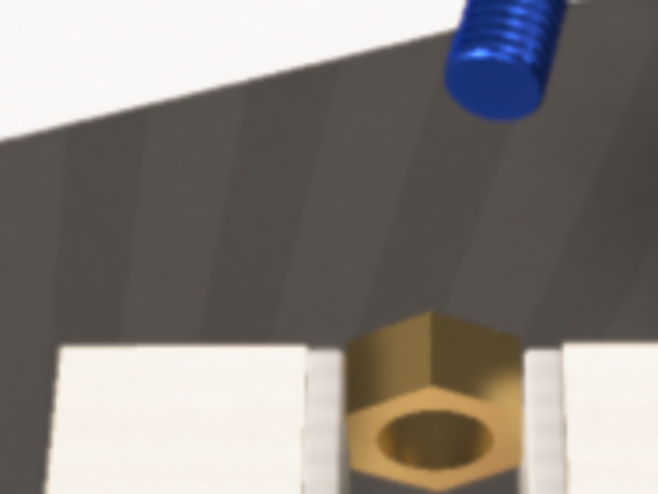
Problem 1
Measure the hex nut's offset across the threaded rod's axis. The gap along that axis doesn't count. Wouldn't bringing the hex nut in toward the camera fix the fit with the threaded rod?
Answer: Yes
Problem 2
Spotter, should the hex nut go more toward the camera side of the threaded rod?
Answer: Yes
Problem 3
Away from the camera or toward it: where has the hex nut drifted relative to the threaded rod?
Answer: Away from it
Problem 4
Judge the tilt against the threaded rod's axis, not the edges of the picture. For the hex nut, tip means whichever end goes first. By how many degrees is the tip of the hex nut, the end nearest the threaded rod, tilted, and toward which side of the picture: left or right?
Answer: 12.9° to the left
